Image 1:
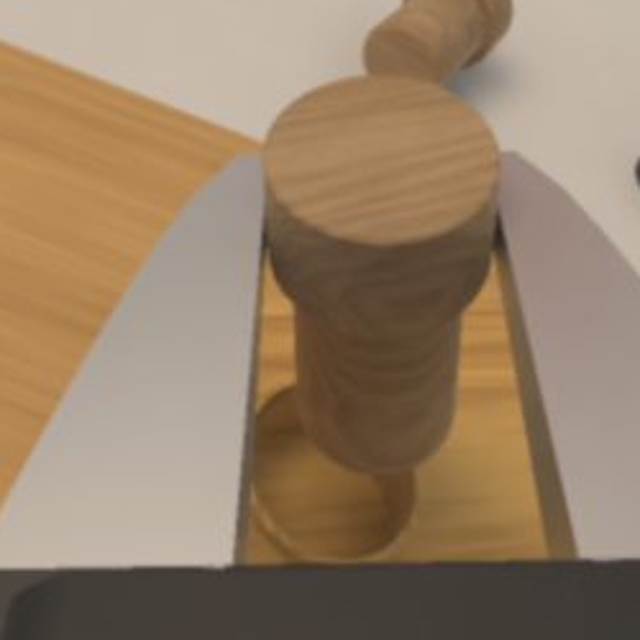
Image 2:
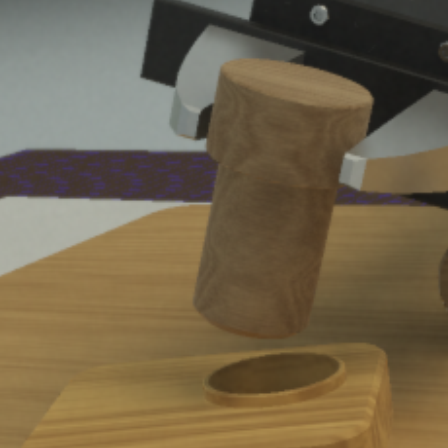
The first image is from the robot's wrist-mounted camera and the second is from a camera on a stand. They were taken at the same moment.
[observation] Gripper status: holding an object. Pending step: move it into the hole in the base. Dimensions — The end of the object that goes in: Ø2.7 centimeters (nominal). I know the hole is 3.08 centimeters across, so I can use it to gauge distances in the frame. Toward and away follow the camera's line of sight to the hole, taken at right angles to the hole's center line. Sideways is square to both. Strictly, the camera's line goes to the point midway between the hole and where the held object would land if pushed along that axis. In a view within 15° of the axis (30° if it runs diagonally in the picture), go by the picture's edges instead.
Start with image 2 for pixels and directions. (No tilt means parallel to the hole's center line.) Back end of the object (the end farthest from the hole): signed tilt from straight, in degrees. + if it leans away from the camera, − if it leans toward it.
-6°

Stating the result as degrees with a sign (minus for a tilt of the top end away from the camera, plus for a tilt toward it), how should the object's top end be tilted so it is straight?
-6°

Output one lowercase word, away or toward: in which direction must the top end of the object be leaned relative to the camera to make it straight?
away

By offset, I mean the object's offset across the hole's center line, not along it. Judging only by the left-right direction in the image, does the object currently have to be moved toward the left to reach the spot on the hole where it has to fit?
No

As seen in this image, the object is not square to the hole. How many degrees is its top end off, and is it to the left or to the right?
18 degrees, to the right

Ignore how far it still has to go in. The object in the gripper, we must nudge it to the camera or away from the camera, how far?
Away from the camera, 0.9 mm.

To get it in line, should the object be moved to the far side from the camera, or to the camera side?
To the far side from the camera, 0.9 mm.
